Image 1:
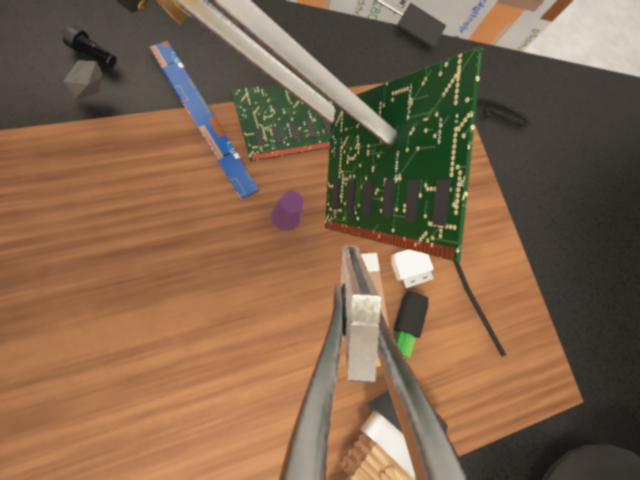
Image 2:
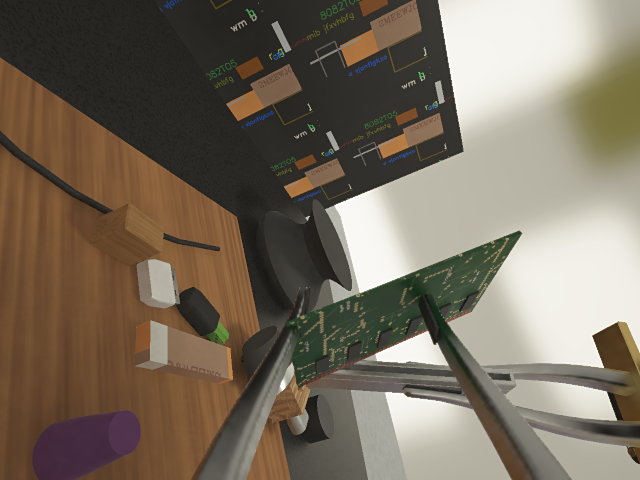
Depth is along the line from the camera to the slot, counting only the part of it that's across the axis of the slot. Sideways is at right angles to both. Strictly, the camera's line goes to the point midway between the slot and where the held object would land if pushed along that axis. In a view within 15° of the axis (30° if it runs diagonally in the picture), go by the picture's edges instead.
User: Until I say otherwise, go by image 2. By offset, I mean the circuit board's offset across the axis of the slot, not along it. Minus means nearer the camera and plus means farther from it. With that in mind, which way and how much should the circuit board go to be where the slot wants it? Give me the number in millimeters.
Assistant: -3.5 mm
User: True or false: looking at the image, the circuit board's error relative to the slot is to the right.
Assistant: False
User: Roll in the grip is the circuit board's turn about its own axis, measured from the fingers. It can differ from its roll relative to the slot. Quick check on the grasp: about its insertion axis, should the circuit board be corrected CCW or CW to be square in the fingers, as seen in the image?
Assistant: CW
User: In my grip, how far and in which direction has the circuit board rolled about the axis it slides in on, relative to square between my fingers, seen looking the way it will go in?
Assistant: 27.3° counterclockwise
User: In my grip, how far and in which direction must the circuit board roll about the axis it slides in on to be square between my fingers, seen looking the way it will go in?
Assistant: 27.3° clockwise
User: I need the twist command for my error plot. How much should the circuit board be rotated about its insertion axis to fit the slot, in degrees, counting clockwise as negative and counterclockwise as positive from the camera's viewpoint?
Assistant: -27.3°
